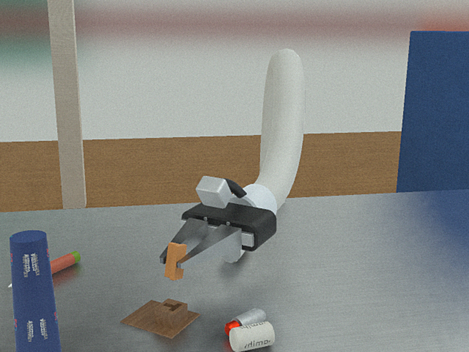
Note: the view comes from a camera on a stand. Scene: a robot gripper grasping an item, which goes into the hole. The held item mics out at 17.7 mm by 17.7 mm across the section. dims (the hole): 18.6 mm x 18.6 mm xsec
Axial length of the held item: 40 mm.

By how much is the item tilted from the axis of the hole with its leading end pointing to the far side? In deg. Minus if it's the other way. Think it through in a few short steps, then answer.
If it were straight, the item would be seen about 65° from end-on
It's seen about 76° from end-on
Its rear end leans 76 - 65 = 11° to the far side, so its leading end points to the near side
Final answer: -11
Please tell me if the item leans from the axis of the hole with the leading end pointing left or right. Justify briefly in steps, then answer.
Leading end at [171, 278]
30 mm back along its center line: [175, 252]
If it were straight, that would be at [171, 253]
The difference has a component of 3.9 px right
At about 0.88 px/mm, that's 3.9 / 0.88 = 4.4 mm
Its rear end leans asin(4.4 / 30) = 8° that way, so its leading end points left
Final answer: Left
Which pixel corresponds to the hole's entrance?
[171, 305]
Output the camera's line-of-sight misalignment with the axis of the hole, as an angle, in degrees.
62
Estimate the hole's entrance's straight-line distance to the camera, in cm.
66.3 cm
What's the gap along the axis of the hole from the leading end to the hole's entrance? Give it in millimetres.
37.1 mm
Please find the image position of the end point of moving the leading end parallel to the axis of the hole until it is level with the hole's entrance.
[172, 307]
